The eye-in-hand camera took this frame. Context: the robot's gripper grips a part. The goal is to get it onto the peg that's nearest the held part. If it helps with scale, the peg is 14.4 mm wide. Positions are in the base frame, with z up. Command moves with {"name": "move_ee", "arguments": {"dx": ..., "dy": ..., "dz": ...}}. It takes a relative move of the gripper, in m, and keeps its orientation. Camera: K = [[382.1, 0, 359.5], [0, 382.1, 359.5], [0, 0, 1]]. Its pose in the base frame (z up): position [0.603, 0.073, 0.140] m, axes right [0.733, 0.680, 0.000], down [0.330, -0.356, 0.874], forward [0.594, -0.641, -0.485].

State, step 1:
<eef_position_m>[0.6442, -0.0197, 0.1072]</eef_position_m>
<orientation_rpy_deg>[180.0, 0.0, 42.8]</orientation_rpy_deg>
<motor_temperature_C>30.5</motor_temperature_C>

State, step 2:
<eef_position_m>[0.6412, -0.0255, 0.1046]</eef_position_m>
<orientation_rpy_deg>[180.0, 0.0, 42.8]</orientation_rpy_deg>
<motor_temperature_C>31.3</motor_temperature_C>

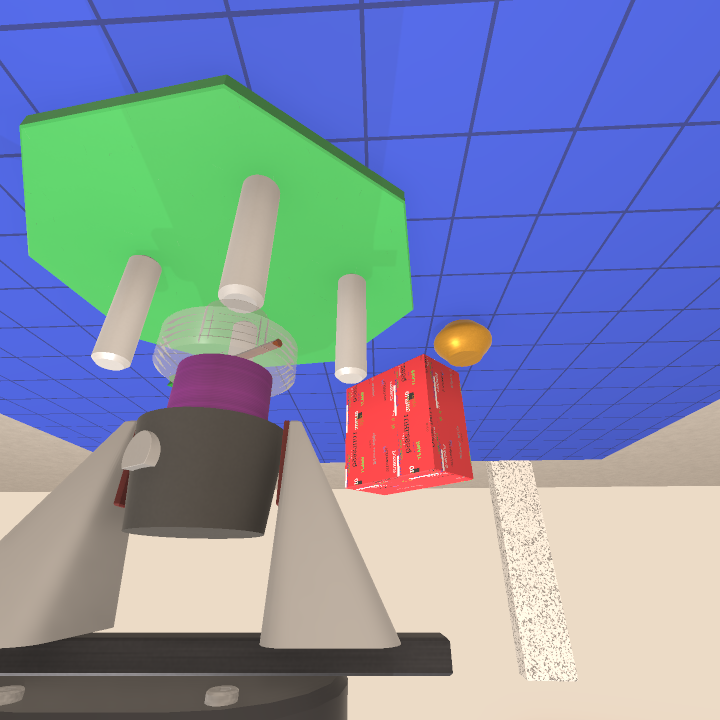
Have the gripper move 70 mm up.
{"name": "move_ee", "arguments": {"dx": 0.0000, "dy": 0.0000, "dz": 0.0700}}
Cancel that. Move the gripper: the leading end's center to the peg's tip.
{"name": "move_ee", "arguments": {"dx": 0.0000, "dy": 0.0000, "dz": -0.0053}}
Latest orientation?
[180.0, 0.0, 42.8]
